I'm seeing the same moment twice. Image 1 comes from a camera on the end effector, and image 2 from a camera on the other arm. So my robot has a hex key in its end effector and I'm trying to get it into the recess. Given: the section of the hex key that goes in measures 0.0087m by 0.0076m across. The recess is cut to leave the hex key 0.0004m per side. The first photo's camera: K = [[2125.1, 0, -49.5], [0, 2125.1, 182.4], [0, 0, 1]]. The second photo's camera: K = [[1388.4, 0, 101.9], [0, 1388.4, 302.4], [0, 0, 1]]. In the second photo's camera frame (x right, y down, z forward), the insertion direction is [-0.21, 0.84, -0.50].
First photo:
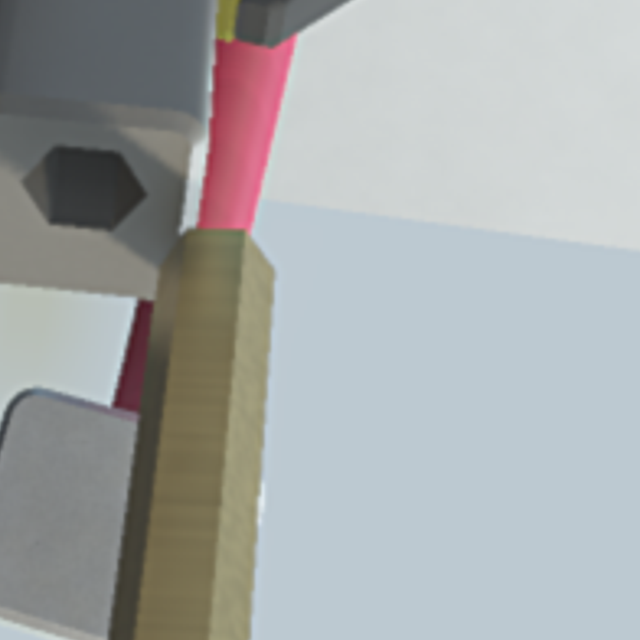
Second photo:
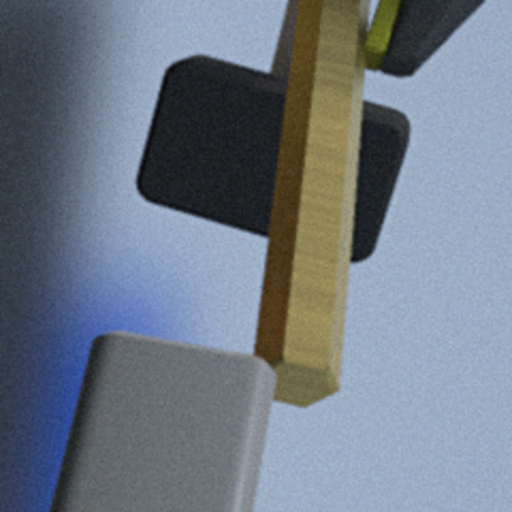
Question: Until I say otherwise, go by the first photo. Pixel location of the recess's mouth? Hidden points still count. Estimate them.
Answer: (84, 188)
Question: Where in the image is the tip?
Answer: (217, 264)
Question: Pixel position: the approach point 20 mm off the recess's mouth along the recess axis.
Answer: (59, 393)
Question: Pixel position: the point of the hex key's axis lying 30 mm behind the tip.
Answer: (187, 551)
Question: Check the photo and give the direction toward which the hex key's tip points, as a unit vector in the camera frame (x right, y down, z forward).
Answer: [0.16, -0.58, 0.80]
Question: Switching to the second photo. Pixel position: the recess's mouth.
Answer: (181, 398)
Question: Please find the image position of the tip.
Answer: (294, 385)
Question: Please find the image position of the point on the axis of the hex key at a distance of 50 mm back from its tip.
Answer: (330, 41)
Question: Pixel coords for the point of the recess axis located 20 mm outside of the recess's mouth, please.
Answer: (215, 234)
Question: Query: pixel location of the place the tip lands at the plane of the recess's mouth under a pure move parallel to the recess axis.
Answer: (293, 391)
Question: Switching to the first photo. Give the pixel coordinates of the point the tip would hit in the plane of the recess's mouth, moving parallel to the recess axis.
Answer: (217, 258)
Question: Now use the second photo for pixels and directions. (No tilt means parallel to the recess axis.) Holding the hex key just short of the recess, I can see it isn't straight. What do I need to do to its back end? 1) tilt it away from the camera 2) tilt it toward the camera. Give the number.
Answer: 2
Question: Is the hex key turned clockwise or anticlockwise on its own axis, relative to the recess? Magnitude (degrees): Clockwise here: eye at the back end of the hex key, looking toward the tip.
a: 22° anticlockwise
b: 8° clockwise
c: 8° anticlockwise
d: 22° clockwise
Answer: c
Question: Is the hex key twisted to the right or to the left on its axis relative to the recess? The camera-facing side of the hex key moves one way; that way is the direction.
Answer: right
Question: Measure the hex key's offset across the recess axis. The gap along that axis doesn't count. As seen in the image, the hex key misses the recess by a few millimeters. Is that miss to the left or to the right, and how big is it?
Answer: To the right, 10.5 mm
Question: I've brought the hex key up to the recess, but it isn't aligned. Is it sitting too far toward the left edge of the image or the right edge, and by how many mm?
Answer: The right edge, 10.5 mm
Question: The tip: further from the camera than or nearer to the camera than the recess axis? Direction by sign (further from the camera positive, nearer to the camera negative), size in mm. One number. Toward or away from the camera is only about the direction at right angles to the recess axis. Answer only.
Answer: -5.8
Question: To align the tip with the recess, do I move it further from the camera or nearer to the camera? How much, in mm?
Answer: further, 5.8 mm
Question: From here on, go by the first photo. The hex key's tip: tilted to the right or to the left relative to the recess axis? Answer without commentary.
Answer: right
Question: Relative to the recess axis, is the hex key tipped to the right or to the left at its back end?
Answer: left
